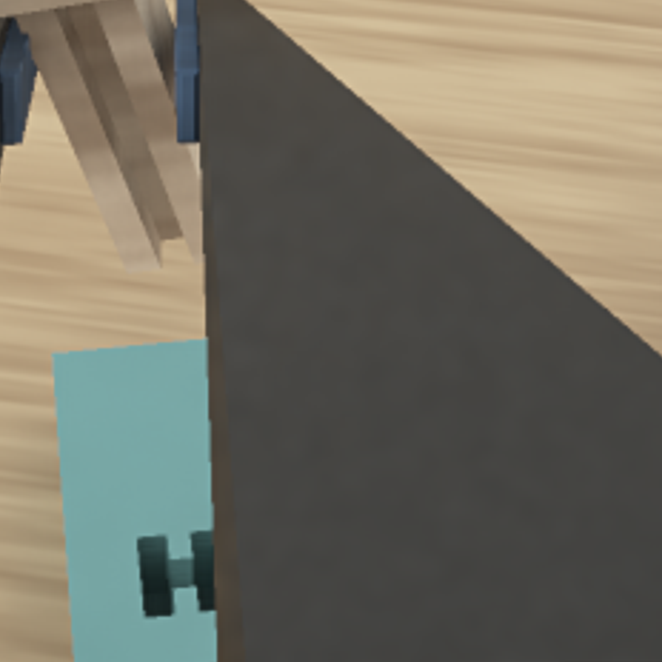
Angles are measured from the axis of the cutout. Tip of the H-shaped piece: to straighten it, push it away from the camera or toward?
Away
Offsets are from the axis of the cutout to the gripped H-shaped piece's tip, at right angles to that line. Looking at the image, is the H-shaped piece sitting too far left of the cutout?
Yes
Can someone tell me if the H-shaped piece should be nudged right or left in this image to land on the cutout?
It should be nudged right.
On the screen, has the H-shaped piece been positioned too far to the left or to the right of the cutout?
It has been positioned too far to the left.
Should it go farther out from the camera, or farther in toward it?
Farther in toward the camera, 6.9 mm.
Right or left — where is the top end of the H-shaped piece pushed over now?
It is pushed over to the left.
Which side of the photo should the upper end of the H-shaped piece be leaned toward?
The right.
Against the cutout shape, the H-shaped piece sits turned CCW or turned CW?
CW
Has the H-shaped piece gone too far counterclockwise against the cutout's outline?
No
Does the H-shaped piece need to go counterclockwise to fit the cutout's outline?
Yes
